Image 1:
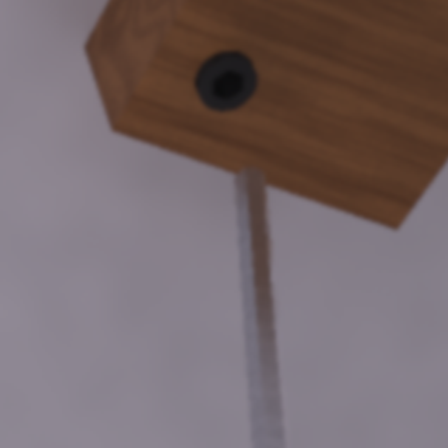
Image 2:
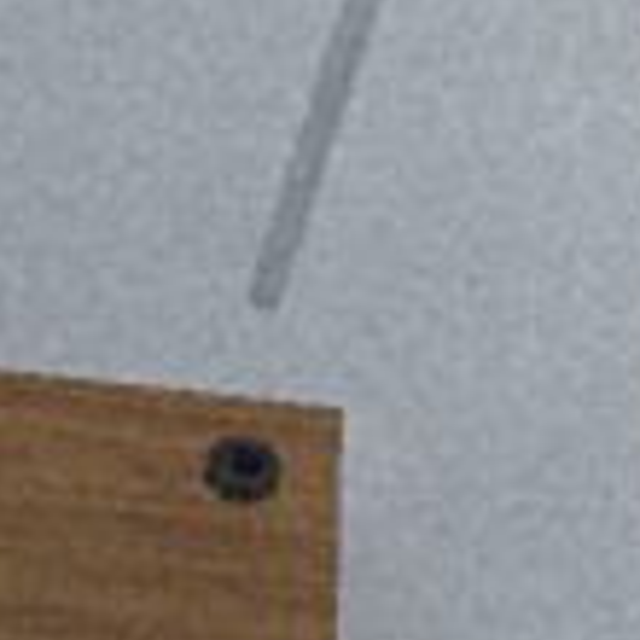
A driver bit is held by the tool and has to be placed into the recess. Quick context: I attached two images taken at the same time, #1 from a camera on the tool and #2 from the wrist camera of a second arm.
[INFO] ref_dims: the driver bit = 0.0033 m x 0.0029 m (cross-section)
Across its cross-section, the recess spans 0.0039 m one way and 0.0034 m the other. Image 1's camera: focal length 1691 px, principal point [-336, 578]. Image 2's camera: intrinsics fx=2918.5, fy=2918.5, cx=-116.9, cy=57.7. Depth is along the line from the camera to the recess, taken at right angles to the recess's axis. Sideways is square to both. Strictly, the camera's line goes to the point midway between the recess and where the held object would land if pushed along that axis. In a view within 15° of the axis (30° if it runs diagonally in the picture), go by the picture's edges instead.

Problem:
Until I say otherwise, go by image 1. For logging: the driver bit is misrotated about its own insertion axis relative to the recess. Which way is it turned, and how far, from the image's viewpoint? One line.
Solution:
counterclockwise 19 degrees

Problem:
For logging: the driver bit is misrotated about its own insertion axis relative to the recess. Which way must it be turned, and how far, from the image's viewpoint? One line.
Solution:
clockwise 19 degrees

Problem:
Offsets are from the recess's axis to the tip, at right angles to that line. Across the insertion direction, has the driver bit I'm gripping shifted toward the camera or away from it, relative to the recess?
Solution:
It has shifted away from the camera.

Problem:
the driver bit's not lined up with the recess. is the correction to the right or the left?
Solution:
to the right

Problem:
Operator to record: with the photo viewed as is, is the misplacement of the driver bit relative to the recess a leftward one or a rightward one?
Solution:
Leftward

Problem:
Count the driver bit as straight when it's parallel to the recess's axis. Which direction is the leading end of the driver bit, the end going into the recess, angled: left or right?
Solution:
right

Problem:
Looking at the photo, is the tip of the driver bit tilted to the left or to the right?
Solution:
To the right.
